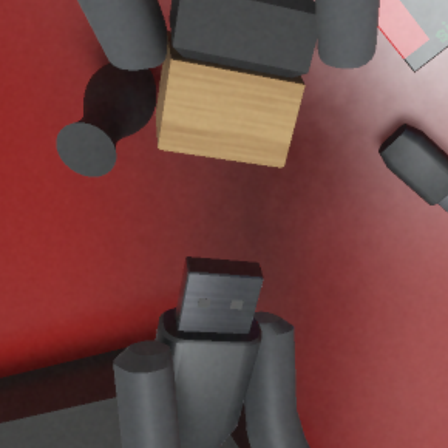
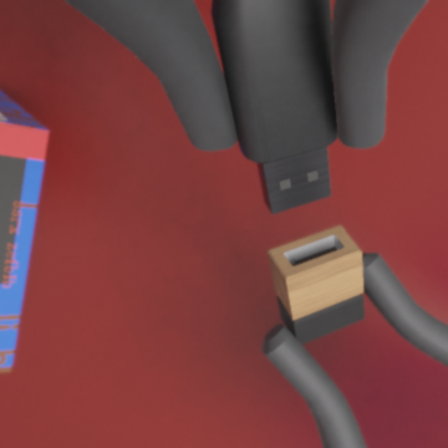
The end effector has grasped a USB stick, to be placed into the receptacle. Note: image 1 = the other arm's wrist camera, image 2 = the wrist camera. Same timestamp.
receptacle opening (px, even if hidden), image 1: (218, 143)
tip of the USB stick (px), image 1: (225, 266)
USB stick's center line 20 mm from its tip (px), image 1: (204, 359)
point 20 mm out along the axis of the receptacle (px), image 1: (196, 254)
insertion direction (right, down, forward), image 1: [0.27, -0.77, -0.57]
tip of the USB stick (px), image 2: (298, 199)
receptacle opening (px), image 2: (314, 250)
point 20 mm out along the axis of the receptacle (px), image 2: (304, 172)
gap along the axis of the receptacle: 18 mm
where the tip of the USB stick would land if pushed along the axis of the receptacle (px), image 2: (307, 270)
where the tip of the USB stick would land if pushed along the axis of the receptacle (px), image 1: (248, 163)
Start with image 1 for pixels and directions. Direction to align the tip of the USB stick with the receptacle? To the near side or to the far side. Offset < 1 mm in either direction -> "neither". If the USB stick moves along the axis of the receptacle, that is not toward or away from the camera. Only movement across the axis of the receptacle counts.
far side
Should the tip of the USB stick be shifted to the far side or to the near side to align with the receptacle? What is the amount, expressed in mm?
4 mm to the far side
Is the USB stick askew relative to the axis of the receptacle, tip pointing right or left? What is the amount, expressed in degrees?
0°
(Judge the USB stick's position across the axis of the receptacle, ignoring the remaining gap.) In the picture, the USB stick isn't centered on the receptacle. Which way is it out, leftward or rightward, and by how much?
Rightward, 5 mm
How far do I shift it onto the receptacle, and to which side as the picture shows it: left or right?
5 mm to the left
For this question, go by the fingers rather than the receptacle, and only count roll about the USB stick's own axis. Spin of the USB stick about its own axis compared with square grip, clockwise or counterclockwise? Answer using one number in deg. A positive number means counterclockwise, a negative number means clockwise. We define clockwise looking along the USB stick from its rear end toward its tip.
25
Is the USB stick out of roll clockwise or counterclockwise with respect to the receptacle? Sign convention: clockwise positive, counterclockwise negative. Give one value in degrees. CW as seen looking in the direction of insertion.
2
